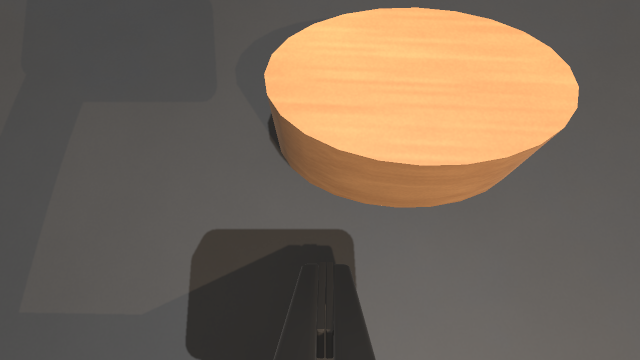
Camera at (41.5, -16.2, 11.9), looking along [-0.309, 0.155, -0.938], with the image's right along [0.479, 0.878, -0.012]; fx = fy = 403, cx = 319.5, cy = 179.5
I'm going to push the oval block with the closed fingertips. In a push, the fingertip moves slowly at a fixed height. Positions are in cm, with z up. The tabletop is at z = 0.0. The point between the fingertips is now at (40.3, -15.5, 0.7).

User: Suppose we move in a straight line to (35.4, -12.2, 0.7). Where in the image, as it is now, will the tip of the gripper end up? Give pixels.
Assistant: (341, 87)

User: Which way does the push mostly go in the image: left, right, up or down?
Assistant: up

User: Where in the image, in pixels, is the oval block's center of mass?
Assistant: (406, 114)

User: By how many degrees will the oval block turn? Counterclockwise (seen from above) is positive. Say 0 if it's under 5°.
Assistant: -43

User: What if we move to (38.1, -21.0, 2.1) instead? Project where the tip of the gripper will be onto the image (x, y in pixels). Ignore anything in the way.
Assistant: (75, 297)

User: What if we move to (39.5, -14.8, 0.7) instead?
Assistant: (332, 236)

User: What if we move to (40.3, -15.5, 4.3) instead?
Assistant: (326, 250)
